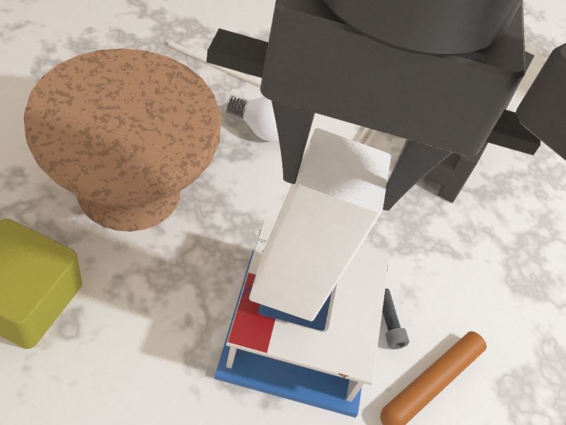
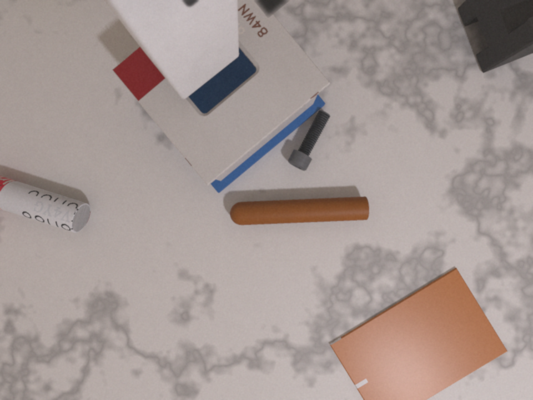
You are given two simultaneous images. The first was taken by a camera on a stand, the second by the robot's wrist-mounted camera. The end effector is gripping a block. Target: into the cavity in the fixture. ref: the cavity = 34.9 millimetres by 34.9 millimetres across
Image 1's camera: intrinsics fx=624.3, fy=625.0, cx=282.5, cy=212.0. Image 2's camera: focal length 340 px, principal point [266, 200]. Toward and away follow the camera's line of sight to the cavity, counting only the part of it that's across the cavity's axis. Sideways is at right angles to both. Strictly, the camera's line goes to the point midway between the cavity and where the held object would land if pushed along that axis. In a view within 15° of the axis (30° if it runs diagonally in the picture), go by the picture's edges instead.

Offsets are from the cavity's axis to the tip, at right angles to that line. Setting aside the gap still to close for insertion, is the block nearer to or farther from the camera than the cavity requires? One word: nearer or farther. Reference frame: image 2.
farther
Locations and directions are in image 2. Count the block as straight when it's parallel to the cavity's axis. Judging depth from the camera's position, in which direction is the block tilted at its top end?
Toward the camera's position
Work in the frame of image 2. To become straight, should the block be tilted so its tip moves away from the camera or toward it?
It should be tilted so its tip moves toward the camera.
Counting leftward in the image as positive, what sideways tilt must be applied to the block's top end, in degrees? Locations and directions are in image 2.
3°
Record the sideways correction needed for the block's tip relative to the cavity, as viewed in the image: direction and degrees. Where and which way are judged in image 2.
Right, 3°
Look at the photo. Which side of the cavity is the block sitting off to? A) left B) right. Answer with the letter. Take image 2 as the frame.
A
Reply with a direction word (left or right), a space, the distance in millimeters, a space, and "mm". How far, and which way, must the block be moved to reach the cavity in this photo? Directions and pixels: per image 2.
right 4.6 mm
